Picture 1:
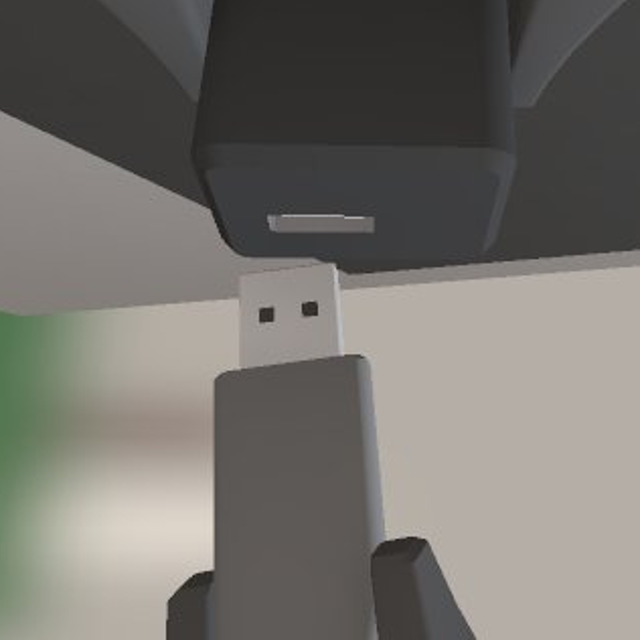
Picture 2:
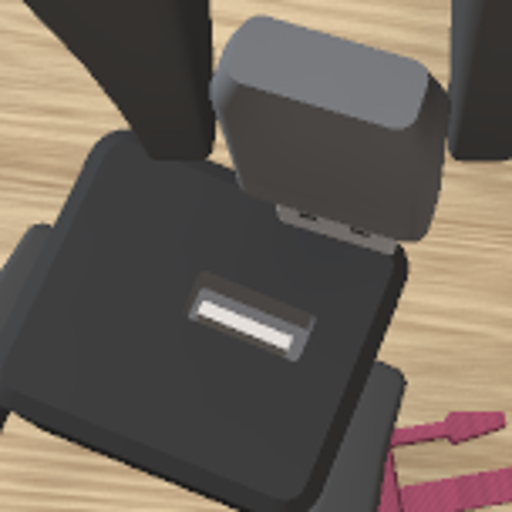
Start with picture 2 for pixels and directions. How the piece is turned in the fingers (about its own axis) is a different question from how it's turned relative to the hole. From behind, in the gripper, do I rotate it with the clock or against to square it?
against
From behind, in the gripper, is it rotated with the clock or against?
with
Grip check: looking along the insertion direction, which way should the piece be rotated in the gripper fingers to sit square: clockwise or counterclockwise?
Counterclockwise
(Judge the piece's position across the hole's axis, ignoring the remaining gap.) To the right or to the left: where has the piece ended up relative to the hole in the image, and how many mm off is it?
To the right, 9 mm
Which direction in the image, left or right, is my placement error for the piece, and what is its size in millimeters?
Right, 9 mm
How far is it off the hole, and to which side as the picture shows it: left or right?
9 mm to the right
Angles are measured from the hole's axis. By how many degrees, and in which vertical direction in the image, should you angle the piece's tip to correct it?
3° up
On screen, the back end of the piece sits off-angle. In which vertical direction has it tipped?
Up
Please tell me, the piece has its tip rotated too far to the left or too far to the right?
Too far to the right.
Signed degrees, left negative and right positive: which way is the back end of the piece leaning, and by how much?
-6°
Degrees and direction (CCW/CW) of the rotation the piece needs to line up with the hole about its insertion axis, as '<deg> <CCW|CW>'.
4 CW
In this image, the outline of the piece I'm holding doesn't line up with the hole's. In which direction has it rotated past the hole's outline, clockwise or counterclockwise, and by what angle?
Counterclockwise, 4°.
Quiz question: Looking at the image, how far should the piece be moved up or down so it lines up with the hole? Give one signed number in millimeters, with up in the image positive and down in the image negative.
-10 mm
